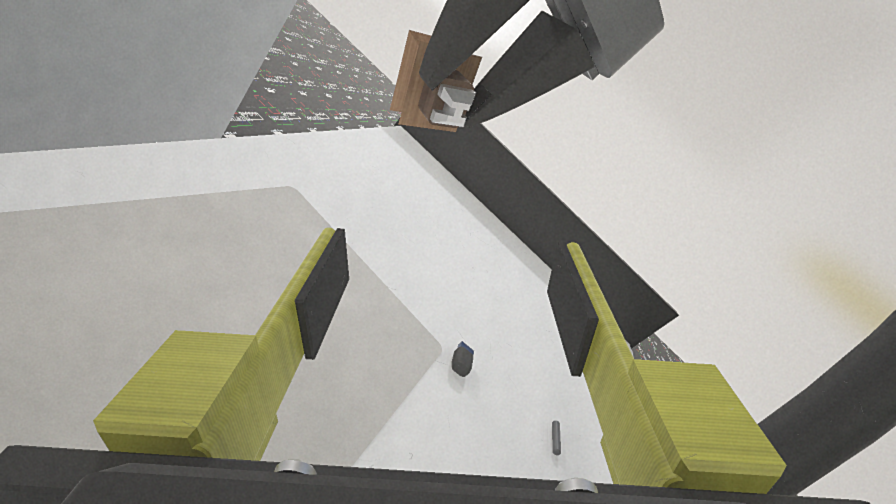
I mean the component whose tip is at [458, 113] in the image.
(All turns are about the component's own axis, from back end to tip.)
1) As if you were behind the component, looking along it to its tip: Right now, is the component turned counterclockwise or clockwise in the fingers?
clockwise
